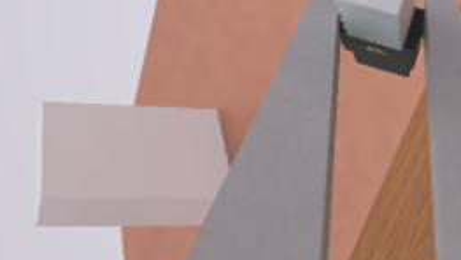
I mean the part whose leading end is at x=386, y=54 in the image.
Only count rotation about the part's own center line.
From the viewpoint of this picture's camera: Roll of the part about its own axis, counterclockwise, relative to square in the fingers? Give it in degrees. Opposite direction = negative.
-17
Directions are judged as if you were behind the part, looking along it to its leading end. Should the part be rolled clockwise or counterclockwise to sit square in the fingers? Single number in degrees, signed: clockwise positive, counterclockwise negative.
-17
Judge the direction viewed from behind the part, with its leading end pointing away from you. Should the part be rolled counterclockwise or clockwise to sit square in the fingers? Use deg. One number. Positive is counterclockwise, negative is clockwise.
17
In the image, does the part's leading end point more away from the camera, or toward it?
away
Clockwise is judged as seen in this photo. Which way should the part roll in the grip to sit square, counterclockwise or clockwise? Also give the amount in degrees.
counterclockwise, 17°
